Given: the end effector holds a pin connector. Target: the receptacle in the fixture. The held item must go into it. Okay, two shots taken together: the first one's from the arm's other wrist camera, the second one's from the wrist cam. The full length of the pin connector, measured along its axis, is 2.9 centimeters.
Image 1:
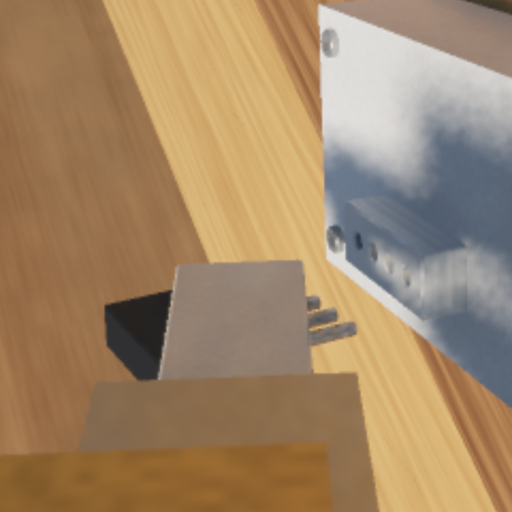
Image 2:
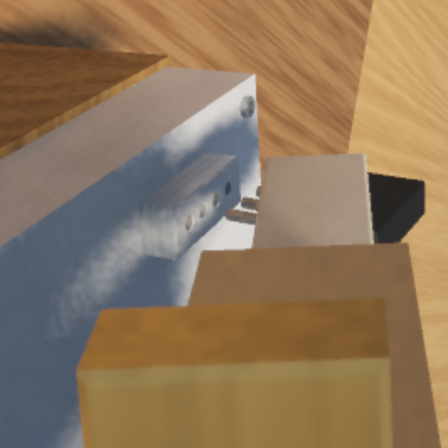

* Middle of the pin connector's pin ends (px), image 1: (326, 308)
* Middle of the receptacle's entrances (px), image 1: (380, 258)
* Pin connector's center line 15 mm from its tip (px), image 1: (228, 332)
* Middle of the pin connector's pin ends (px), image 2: (251, 196)
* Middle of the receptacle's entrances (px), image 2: (210, 205)
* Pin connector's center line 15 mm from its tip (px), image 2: (327, 209)
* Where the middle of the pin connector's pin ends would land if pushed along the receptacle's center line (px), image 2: (200, 190)
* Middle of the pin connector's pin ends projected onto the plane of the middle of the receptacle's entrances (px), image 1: (391, 294)
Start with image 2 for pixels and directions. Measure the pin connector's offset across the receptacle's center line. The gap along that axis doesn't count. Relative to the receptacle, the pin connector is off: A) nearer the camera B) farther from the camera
A
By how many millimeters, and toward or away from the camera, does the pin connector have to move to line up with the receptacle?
4.9 mm away from the camera.
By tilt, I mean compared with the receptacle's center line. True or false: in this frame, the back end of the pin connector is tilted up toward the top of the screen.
False
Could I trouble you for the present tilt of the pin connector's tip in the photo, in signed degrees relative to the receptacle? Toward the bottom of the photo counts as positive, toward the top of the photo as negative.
-2.0°
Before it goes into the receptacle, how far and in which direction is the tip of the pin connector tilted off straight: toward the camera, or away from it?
4.1° away from the camera
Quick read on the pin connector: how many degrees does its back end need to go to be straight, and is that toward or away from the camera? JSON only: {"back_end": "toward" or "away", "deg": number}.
{"back_end": "away", "deg": 4.1}
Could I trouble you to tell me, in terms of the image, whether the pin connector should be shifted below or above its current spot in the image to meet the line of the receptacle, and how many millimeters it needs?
Below, 2.4 mm
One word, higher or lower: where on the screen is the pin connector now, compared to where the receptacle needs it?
higher
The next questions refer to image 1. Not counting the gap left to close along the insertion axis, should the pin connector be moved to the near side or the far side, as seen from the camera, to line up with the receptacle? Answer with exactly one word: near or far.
far
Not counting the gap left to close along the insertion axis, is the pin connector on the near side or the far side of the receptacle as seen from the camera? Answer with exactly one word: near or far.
near
